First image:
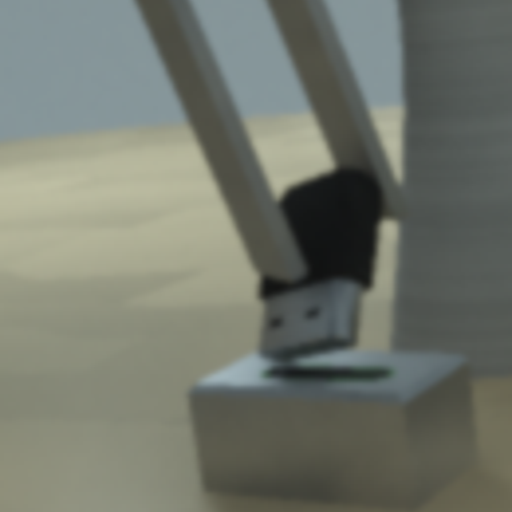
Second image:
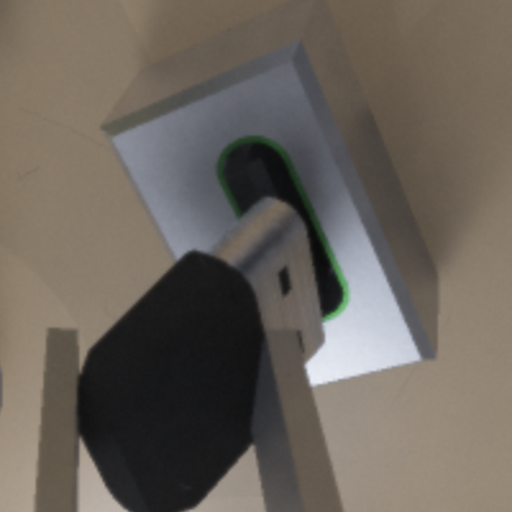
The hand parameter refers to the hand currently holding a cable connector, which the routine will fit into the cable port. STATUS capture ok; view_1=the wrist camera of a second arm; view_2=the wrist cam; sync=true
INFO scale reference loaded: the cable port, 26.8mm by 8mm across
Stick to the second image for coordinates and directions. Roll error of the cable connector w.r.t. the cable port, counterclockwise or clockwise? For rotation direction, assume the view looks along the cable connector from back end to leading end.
Clockwise
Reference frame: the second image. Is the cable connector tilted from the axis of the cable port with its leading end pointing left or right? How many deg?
Right, 24°
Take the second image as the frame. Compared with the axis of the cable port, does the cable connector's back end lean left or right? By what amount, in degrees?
Left, 24°
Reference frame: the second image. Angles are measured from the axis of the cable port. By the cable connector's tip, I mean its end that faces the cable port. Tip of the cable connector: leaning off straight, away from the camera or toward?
Toward
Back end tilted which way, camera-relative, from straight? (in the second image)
Away from the camera.
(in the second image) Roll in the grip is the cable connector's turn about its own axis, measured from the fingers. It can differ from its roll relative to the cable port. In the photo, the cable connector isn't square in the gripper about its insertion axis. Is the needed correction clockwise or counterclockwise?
Clockwise
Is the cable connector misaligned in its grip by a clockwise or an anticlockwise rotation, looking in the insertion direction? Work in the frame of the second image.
Anticlockwise
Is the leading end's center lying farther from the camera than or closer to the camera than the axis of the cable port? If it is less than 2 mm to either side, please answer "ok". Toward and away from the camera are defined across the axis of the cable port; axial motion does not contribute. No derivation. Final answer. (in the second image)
Farther
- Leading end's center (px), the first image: (305, 350)
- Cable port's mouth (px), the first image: (326, 373)
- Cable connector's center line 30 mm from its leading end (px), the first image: (325, 205)
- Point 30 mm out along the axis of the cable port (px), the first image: (306, 218)
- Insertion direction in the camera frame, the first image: [0.12, 0.93, 0.34]
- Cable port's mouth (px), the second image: (284, 234)
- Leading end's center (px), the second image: (293, 276)
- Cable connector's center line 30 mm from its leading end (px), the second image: (138, 440)
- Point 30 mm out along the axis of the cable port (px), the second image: (244, 373)
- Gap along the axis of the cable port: 4.4 mm
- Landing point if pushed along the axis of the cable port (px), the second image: (297, 258)
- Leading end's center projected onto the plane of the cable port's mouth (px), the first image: (308, 372)
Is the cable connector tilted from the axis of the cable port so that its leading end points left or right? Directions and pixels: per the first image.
Left
